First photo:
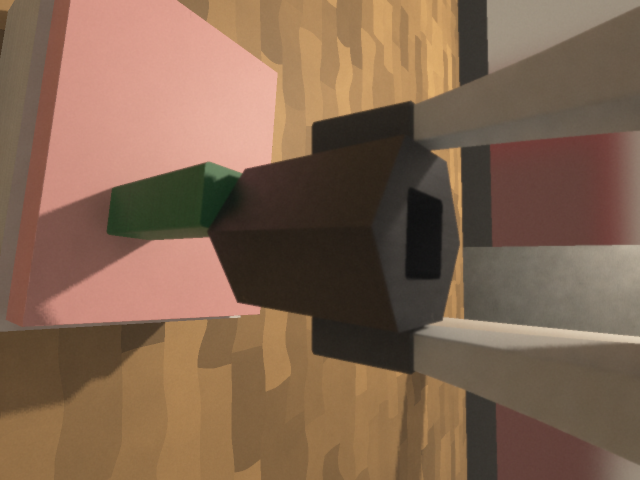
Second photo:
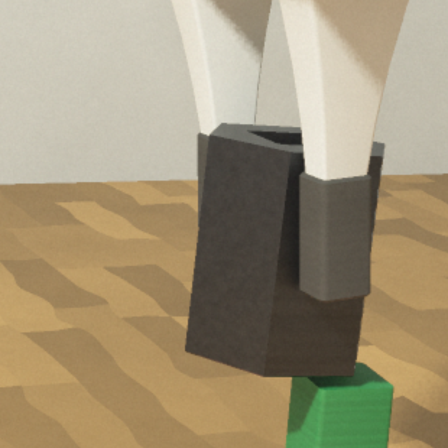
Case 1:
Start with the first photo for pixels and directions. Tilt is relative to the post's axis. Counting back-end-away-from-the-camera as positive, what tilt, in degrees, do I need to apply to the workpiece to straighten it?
3.1 degrees

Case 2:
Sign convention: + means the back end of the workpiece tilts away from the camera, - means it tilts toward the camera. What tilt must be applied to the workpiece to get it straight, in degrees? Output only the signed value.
+3.1

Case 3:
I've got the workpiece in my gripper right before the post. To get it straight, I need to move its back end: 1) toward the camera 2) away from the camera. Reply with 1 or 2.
2

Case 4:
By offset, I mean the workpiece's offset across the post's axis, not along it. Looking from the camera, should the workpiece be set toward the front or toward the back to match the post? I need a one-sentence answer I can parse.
It should be set toward the front.

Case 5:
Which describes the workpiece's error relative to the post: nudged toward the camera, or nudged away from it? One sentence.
It's nudged away from the camera.

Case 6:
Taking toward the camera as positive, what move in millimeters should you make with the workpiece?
7.9 mm

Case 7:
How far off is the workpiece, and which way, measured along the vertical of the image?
8.6 mm toward the bottom

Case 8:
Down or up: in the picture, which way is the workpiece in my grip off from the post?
down

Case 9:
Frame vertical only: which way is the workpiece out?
Toward the bottom

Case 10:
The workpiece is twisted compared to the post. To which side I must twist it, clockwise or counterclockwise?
Clockwise

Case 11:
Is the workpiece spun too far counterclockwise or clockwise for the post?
Counterclockwise

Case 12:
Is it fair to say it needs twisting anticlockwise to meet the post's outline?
No
